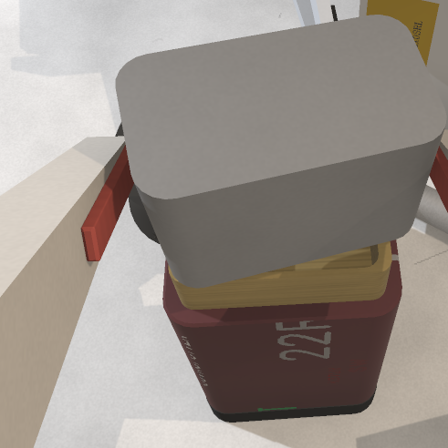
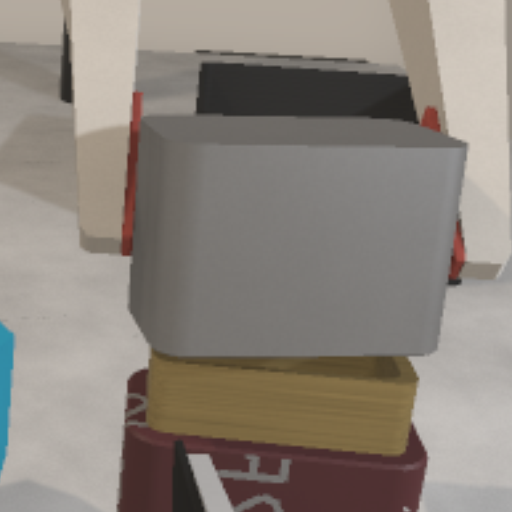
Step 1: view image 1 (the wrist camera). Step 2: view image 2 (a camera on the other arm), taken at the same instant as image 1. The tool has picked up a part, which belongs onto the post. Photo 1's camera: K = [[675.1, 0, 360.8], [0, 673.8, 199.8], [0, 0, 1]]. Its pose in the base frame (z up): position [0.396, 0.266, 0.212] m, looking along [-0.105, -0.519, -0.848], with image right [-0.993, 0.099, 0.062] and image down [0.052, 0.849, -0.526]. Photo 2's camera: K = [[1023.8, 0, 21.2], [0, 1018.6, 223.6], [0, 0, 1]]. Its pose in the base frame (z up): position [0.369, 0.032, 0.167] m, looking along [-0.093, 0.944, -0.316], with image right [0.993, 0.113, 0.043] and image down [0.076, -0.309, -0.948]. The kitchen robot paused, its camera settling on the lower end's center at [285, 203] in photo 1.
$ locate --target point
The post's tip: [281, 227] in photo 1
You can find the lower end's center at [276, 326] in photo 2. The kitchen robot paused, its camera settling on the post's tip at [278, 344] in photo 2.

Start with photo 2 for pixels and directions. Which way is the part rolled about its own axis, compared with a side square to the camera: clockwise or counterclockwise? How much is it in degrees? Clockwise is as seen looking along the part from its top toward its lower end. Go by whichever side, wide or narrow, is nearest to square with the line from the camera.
Counterclockwise, 21 degrees
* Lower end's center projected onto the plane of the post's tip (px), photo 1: [286, 214]
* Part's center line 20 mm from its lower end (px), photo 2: [288, 213]
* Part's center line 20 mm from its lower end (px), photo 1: [284, 147]
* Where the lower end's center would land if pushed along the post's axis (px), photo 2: [273, 351]
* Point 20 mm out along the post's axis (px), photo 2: [293, 236]
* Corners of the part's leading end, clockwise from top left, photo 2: [122, 300], [377, 300], [450, 356], [155, 358]
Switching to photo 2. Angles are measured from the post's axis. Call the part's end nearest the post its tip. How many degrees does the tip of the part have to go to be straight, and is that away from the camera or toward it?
3°, away from the camera
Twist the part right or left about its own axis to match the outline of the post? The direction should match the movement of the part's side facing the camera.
Left
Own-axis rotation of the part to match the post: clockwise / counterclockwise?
Clockwise
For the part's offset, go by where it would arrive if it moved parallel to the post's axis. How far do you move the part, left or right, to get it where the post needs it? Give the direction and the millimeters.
1 mm right
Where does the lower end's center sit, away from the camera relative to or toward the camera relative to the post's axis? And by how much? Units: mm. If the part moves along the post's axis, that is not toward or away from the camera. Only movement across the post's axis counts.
Toward, 3 mm
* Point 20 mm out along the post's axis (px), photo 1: [276, 171]
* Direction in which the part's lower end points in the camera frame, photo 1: [-0.08, 0.48, 0.87]
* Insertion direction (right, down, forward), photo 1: [-0.06, 0.53, 0.85]
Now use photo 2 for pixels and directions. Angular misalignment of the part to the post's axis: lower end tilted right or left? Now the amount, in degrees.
Right, 1 degree
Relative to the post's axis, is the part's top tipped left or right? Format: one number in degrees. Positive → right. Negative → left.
-1
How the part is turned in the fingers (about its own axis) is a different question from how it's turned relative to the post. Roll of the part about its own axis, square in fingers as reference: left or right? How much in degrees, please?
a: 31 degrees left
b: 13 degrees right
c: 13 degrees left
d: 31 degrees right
b
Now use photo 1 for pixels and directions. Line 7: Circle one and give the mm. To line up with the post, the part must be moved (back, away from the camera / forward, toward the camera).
Forward, toward the camera, 3 mm
